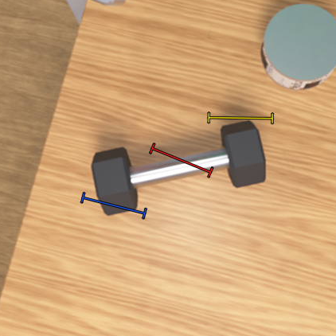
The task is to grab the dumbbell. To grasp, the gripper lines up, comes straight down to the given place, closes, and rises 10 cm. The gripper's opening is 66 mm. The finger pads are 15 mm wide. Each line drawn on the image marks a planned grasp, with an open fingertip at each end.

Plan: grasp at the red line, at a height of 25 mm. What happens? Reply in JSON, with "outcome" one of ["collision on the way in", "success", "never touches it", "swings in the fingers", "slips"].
{"outcome": "collision on the way in"}
